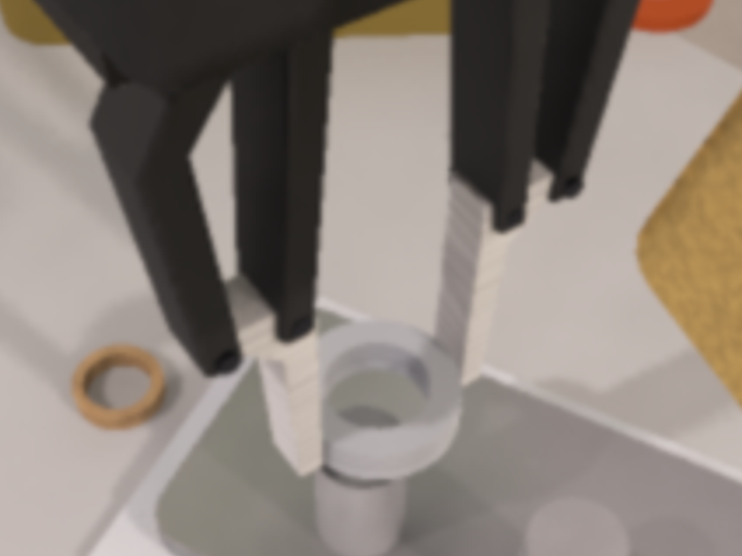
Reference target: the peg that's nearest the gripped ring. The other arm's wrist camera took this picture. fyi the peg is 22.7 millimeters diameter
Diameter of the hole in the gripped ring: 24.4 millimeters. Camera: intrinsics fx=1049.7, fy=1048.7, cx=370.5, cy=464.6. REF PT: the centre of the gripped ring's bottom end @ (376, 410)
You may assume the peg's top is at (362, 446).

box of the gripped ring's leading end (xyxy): [294, 346, 458, 480]
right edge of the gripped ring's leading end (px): (458, 413)
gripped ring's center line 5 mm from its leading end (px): (376, 397)
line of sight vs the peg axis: 31.3°
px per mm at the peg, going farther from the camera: 3.7
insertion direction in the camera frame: [-0.02, 0.50, 0.86]
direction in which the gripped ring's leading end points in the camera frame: [-0.02, 0.54, 0.84]
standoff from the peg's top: 3.3 mm
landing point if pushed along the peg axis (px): (375, 418)
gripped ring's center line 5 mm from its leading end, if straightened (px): (376, 398)
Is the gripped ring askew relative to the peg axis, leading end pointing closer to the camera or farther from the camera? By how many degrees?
closer, 2.6°
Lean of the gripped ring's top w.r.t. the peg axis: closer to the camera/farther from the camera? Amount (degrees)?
farther, 2.6°
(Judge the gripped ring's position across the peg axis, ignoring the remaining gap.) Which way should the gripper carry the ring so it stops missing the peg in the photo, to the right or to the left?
It should carry it to the left.
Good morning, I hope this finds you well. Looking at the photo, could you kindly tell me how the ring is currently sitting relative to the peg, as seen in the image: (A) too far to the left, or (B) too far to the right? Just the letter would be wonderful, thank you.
B
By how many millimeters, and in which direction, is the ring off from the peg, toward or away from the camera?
7.9 mm away from the camera
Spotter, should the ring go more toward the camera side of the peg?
Yes
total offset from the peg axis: 8.4 mm
